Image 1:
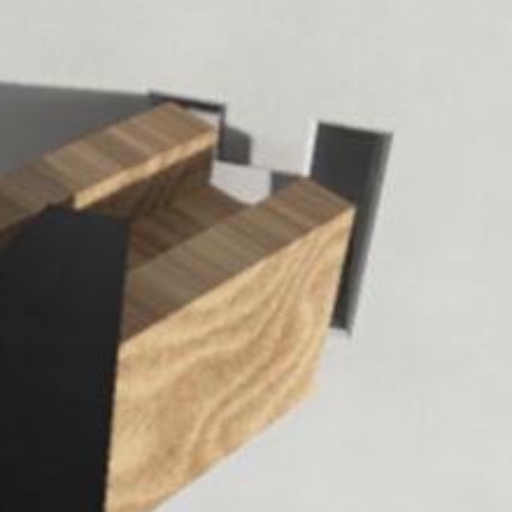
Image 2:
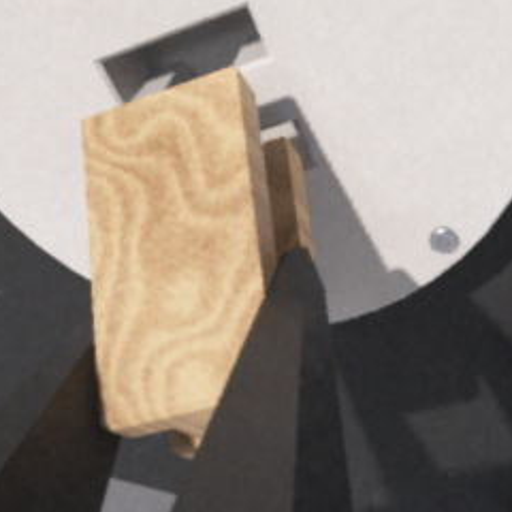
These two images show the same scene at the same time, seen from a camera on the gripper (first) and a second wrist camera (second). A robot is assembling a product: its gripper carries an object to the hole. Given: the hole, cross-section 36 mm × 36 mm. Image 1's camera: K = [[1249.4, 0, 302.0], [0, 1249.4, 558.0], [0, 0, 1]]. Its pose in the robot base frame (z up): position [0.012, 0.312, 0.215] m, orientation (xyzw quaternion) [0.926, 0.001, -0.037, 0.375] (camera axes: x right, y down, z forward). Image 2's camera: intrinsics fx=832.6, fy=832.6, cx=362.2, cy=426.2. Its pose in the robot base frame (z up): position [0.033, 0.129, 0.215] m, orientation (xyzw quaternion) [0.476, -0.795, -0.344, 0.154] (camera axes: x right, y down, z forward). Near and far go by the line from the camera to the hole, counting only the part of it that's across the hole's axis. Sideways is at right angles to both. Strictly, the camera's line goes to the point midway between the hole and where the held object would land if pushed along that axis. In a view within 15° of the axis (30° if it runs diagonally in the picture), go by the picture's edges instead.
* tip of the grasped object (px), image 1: (249, 250)
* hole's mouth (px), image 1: (254, 222)
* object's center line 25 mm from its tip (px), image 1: (138, 314)
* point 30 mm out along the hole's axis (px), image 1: (233, 327)
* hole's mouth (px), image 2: (209, 115)
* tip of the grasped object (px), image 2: (197, 135)
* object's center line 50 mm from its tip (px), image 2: (220, 349)
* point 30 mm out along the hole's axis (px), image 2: (177, 179)
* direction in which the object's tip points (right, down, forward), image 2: [-0.14, -0.96, 0.26]
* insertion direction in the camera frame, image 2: [0.08, -0.69, 0.72]
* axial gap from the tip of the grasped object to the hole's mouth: 10 mm
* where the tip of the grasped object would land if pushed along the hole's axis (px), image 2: (207, 116)
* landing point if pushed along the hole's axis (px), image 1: (255, 219)

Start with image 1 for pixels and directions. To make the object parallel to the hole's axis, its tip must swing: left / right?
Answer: left

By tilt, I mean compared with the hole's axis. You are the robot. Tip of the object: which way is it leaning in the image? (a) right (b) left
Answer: a

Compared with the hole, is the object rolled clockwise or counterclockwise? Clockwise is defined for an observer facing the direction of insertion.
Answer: clockwise

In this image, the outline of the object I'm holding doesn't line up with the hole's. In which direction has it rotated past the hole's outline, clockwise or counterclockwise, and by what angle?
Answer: Clockwise, 2.1°.

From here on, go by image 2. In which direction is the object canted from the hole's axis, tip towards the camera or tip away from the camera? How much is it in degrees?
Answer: towards, 20.9 deg
